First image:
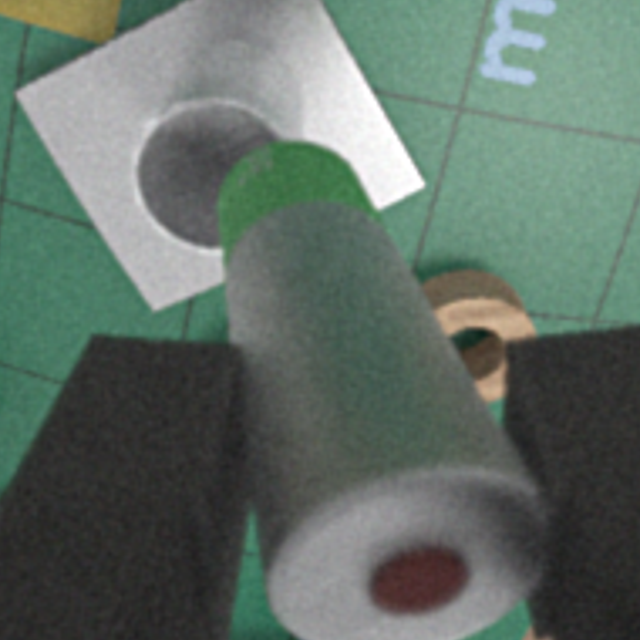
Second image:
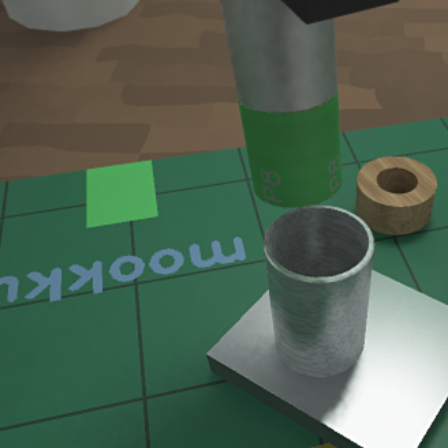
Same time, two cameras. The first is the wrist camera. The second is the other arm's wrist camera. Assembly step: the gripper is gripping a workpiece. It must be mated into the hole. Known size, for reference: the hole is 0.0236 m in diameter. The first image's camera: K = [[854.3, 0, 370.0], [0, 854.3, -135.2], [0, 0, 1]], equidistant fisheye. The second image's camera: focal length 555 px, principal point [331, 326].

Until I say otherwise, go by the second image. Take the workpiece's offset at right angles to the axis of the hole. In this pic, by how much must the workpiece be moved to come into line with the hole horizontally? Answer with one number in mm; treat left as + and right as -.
-4.6 mm
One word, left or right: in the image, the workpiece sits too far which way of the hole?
left
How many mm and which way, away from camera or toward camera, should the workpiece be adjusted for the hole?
11.1 mm toward the camera.
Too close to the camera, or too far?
Too far.
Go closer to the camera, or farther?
Closer.
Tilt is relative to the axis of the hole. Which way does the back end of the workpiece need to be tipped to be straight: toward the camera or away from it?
The back end needs to be tipped toward the camera.
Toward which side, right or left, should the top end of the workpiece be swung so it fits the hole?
right
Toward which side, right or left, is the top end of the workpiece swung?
left
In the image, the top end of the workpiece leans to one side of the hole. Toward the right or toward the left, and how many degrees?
Toward the left, 4°
